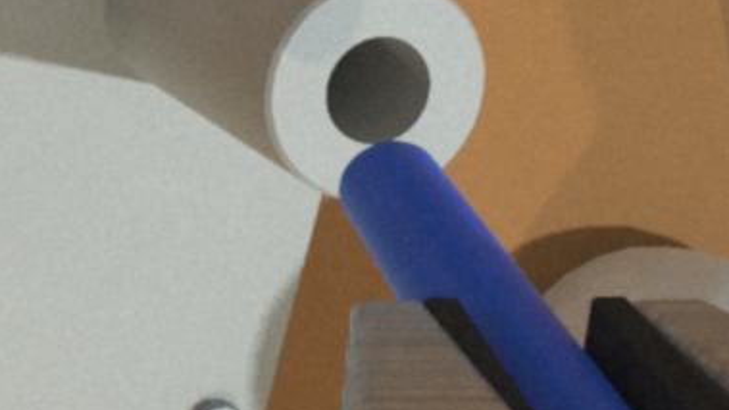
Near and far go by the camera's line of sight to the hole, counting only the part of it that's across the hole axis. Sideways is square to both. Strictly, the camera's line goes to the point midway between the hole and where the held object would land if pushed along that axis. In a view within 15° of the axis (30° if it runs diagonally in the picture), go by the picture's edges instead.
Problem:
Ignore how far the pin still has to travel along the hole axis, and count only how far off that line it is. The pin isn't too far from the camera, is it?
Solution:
No, it isn't.

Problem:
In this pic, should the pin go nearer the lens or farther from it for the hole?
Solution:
Farther

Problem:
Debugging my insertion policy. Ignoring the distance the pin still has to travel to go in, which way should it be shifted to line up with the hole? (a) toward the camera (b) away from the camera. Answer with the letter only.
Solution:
b

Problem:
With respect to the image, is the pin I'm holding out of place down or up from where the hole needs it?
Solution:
down

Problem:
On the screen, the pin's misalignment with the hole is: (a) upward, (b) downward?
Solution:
(b) downward

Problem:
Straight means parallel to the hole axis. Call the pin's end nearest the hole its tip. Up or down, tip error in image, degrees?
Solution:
Up 13°

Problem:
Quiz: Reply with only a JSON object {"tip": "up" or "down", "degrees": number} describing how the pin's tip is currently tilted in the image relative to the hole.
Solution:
{"tip": "up", "degrees": 13}

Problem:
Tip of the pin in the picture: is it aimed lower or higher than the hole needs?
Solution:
higher

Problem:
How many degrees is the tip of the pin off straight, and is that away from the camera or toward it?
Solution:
6°, away from the camera

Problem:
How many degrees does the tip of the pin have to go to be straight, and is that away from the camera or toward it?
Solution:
6°, toward the camera

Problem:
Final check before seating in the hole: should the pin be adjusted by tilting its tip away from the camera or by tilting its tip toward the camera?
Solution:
It should be adjusted by tilting its tip 6° toward the camera.
